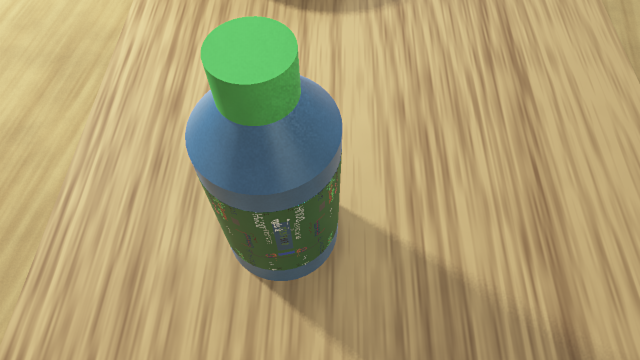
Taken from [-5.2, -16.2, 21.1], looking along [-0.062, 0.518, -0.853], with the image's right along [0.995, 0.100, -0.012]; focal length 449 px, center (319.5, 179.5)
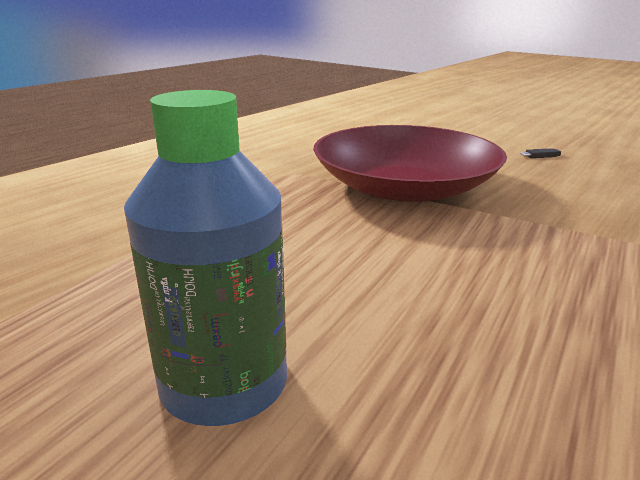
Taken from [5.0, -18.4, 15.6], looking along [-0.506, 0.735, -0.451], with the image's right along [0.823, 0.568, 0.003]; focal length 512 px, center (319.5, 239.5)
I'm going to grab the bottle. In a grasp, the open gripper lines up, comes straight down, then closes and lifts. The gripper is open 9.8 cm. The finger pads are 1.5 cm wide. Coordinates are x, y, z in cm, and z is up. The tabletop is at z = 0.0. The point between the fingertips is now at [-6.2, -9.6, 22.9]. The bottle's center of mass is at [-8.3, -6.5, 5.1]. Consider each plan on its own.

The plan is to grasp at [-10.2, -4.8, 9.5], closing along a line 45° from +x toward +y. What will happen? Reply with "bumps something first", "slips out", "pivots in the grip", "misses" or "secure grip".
slips out

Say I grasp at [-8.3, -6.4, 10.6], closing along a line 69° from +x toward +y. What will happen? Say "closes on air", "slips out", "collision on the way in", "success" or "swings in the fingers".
success

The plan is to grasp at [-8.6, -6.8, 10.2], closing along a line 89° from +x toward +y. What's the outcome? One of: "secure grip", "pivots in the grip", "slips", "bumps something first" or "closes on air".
secure grip
